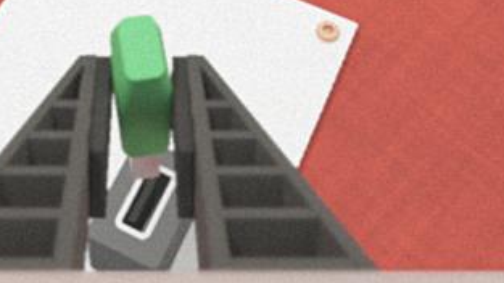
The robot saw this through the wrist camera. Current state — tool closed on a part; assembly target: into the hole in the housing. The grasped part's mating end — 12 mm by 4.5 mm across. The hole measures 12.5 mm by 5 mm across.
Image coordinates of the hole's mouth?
(146, 199)

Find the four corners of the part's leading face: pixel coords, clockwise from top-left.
(122, 112), (148, 109), (160, 176), (132, 180)

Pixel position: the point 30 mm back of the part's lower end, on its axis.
(140, 62)

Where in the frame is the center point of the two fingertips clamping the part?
(141, 84)

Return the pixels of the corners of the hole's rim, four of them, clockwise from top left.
(149, 166), (173, 177), (144, 234), (119, 222)

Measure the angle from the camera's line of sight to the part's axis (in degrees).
22°

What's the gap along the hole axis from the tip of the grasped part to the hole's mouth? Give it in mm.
28 mm

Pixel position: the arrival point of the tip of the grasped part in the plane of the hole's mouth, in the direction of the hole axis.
(140, 211)

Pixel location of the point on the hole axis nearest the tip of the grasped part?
(147, 131)

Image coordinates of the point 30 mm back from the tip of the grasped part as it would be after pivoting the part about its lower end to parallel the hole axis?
(141, 51)

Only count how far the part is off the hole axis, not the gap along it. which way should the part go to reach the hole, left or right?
right

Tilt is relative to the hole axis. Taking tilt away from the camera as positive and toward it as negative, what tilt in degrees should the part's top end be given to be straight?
+3°

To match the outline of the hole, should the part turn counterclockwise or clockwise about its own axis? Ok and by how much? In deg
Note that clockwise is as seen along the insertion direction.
Clockwise, 35°

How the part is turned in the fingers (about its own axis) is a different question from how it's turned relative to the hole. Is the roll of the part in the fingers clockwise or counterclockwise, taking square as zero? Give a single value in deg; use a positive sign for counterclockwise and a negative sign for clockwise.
9

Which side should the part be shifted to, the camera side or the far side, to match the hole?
The far side, 2 mm.

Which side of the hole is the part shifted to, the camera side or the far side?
The camera side, 2 mm.

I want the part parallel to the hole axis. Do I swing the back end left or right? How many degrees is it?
0°
